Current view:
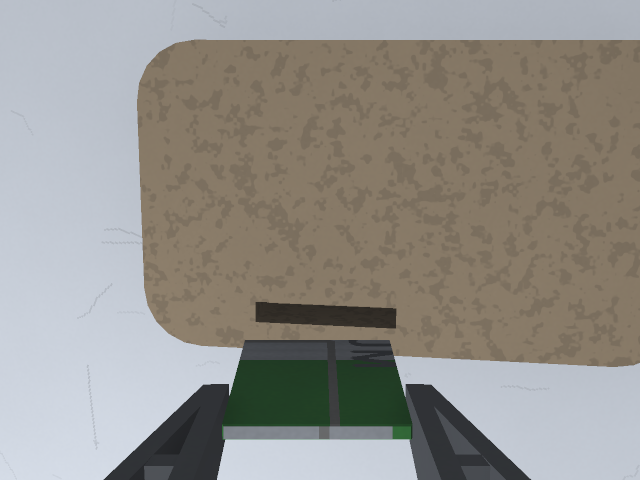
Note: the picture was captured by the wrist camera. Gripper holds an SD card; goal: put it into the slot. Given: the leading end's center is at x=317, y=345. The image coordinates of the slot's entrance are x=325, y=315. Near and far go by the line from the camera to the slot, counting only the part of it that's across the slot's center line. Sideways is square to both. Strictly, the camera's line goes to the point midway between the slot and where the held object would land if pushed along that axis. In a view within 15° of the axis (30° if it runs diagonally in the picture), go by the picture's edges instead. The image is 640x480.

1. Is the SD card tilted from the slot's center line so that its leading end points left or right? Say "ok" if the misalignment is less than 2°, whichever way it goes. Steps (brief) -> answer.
Leading end at x=317, y=345
30 mm back along its center line: x=317, y=425
If it were straight, that would be at x=287, y=423
The difference has a component of 28.7 px right
At about 7.8 px/mm, that's 28.7 / 7.8 = 3.7 mm
Its tail end leans asin(3.7 / 30) = 7° that way, so its leading end points left
Answer: left

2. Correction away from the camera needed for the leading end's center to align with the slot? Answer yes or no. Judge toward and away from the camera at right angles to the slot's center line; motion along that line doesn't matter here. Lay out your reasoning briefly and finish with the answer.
Leading end at x=317, y=345, slot at x=325, y=315
Gap along the axis ≈ 12.8 mm
Pushed straight in, it lands at x=326, y=322
Its miss has a component of 6.2 px away from the camera
Scale that way ≈ 5.21 px/mm
Offset = 6.2 / 5.21 = 1.2 mm
Answer: no

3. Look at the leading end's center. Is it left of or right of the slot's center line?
right

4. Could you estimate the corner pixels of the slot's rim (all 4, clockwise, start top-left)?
x=255, y=301, x=396, y=307, x=395, y=328, x=255, y=322

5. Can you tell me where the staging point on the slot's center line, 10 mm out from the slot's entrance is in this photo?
x=318, y=332

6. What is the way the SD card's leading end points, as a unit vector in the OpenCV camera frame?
[0.00, -0.21, 0.98]

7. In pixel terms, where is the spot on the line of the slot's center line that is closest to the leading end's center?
x=315, y=337

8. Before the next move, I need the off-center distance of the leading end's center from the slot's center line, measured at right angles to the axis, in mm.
1.4 mm
